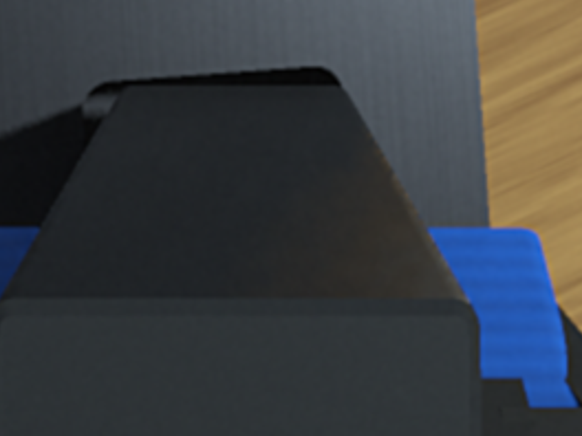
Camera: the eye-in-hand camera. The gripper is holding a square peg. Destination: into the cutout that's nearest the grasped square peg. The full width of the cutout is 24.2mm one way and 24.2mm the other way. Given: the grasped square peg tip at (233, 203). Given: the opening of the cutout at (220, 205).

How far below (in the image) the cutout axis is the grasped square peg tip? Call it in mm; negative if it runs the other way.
-0.5
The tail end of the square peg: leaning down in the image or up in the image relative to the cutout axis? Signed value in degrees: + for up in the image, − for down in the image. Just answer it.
0
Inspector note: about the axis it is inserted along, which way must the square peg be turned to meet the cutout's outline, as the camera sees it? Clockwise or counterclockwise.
counterclockwise
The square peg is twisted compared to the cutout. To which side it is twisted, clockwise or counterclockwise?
Clockwise
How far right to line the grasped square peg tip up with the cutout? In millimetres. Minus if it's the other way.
-1.1
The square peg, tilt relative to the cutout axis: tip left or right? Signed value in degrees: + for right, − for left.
6
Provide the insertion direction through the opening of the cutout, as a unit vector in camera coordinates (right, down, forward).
[-0.11, 0.07, 0.99]
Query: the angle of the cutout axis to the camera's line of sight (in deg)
12
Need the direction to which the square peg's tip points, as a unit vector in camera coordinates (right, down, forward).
[0.00, 0.07, 1.00]
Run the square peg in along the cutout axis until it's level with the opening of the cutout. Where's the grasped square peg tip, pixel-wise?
(232, 200)
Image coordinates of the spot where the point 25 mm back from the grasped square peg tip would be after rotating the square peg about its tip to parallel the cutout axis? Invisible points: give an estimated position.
(270, 263)
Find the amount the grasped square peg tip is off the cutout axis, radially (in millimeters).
1.2
